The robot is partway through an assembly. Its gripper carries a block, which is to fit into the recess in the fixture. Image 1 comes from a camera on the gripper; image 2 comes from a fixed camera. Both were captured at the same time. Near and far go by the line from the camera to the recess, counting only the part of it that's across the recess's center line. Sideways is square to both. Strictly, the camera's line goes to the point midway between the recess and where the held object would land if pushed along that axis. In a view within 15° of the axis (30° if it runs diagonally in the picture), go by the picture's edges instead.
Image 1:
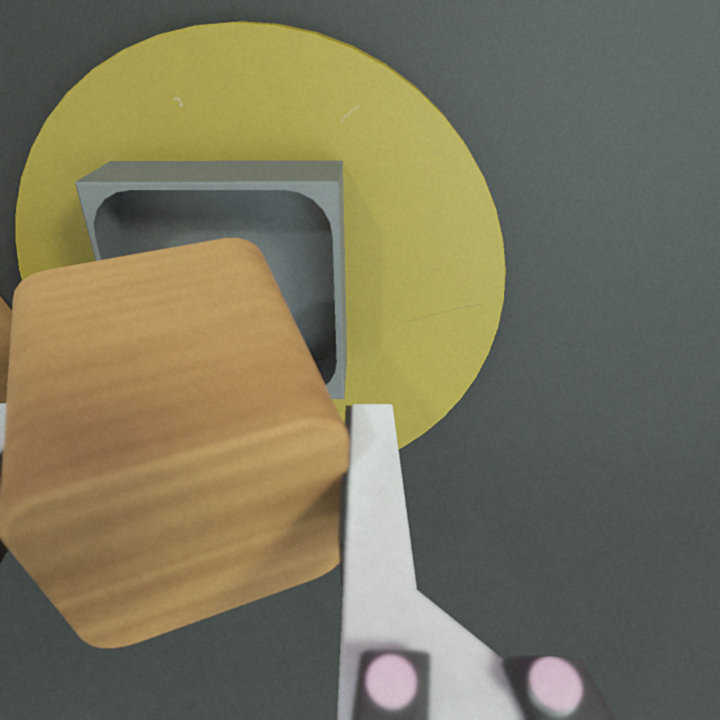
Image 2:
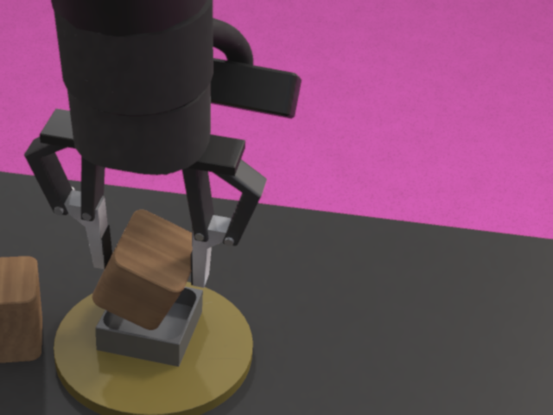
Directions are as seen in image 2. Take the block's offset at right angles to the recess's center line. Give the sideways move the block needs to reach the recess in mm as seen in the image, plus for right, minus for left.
+9 mm

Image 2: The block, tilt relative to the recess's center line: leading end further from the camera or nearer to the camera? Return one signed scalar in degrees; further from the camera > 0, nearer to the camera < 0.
20

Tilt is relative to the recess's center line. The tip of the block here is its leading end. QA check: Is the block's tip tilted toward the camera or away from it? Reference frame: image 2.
The tip is tilted 20° away from the camera.

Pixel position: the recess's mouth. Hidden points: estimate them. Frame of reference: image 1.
[223, 302]

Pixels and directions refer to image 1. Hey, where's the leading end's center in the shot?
[164, 344]

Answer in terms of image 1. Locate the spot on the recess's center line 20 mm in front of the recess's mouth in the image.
[196, 354]

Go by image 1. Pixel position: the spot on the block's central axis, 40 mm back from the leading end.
[205, 529]

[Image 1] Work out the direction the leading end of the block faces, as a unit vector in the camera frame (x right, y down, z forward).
[-0.36, -0.65, 0.67]

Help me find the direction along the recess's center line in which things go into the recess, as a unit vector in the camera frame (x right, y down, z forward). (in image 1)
[0.02, -0.53, 0.85]

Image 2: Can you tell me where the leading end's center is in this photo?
[134, 290]

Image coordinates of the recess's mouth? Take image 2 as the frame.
[150, 308]

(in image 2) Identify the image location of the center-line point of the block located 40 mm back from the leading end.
[157, 252]

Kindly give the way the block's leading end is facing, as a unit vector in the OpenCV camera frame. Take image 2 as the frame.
[-0.39, 0.55, 0.73]

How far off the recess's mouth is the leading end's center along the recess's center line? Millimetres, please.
13 mm

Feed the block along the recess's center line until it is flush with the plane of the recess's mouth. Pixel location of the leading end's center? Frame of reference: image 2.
[135, 307]

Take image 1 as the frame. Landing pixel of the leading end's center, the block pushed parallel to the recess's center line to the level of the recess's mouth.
[183, 312]

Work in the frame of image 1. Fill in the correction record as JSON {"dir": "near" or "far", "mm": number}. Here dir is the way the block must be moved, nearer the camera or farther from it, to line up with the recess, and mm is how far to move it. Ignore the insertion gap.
{"dir": "near", "mm": 6}

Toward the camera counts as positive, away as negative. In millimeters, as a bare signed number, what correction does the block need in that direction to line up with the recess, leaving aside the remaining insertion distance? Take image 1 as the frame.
6

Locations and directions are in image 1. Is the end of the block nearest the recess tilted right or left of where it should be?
left

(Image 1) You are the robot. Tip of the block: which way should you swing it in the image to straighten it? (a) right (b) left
a
